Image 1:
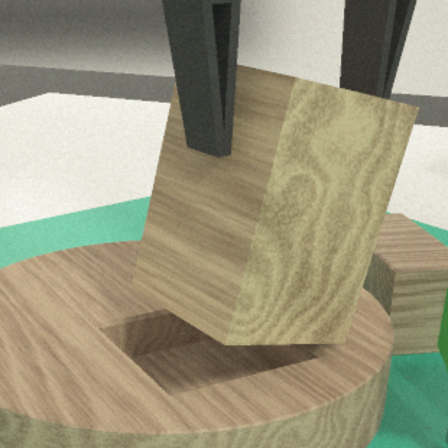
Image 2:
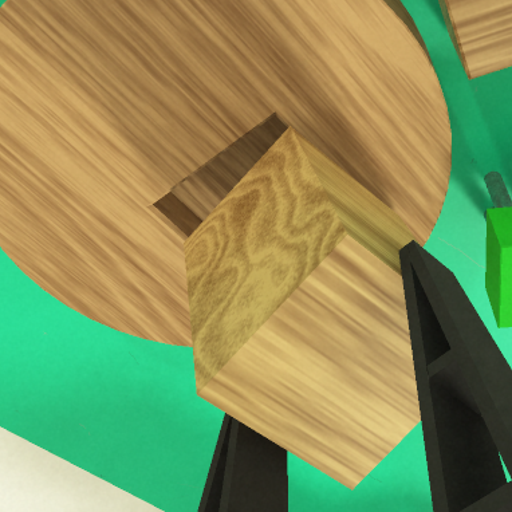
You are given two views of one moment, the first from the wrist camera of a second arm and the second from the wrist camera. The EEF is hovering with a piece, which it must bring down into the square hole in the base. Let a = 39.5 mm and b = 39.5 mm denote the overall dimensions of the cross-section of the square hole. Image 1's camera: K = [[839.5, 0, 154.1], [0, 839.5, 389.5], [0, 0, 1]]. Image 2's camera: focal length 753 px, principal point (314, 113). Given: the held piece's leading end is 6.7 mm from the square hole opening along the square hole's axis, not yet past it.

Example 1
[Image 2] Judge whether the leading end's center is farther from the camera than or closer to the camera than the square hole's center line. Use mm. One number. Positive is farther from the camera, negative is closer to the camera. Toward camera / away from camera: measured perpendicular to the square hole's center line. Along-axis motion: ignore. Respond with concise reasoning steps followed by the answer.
Image 2: leading end at (294, 229), square hole at (265, 215)
Image 1: leading end at (236, 315), square hole at (205, 339)
Let g be the gap along the axis, d the offset away from image 2's camera, and s the offset to the right in image 2
s ≈ 7.1 mm
In image 2 it looks 2.7 mm out along the axis: 0.59 g + 0.81 d - 0.03 s = 2.7
In image 1 it looks 5.9 mm out along the axis: 0.9 g - 0.42 d - 0.09 s = 5.9
Solving: g = 6.7 mm, d = -1.3 mm
So: -1.3

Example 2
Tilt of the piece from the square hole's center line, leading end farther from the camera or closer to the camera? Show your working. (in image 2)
Leading end at (294, 229)
50 mm back along its center line: (344, 356)
If it were straight, that would be at (291, 398)
The difference has a component of 36.1 px closer to the camera
At about 4.01 px/mm, that's 36.1 / 4.01 = 9.0 mm
Its tail end leans asin(9.0 / 50) = 10° that way, so its leading end points farther from the camera
So: farther

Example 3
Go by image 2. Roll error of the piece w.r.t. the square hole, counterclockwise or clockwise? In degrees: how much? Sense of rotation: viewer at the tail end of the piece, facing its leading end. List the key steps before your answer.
Across its leading end, its midline runs from (243, 284) to (346, 172)
Matched to the square hole, that would run from (236, 279) to (353, 178)
So it's rolled about 7° counterclockwise
So: counterclockwise, 7 degrees

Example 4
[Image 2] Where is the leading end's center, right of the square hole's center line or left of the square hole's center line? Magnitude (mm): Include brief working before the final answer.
Leading end at (294, 229), square hole at (265, 215)
Gap along the axis ≈ 6.7 mm
Pushed straight in, it lands at (294, 212)
Its miss has a component of 28.9 px right
Scale that way ≈ 4.06 px/mm
Offset = 28.9 / 4.06 = 7.1 mm
So: right, 7.1 mm

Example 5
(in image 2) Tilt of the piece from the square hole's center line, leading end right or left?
left

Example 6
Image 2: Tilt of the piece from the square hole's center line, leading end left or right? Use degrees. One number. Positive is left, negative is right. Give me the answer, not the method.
10
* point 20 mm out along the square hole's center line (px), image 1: (207, 261)
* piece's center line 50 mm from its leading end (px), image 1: (293, 98)
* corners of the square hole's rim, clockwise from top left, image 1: (98, 324), (232, 296), (321, 354), (171, 392)
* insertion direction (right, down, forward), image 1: [0.01, 0.87, 0.49]
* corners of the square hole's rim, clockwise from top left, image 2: (151, 206), (275, 117), (377, 224), (257, 301)
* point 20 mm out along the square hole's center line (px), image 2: (261, 268)
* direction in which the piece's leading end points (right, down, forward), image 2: [-0.20, -0.31, 0.93]
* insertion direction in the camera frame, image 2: [-0.01, -0.47, 0.88]
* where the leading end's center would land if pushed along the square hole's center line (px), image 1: (235, 340)
